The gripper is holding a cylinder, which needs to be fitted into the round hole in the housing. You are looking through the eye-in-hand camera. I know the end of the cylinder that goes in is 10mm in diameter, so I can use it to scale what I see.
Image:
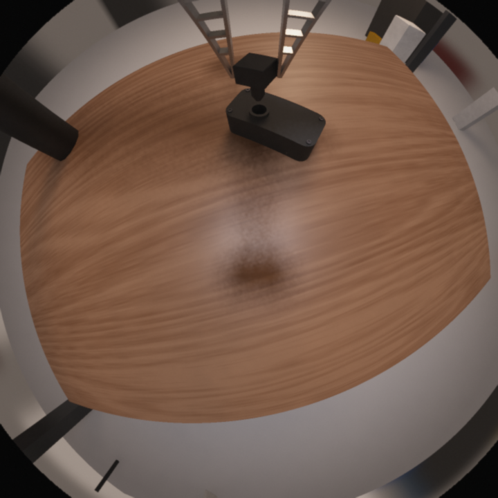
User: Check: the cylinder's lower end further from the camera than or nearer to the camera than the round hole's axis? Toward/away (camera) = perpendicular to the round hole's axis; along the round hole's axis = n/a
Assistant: nearer

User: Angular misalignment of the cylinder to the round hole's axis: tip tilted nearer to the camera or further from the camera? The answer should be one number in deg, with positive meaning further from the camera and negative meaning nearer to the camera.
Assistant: -1

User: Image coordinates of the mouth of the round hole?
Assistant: (259, 109)

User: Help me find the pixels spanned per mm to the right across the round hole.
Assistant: 1.2

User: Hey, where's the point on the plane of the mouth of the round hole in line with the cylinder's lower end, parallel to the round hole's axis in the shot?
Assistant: (258, 111)

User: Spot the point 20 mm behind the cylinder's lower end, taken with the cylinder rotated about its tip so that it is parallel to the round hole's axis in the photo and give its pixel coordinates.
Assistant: (258, 80)
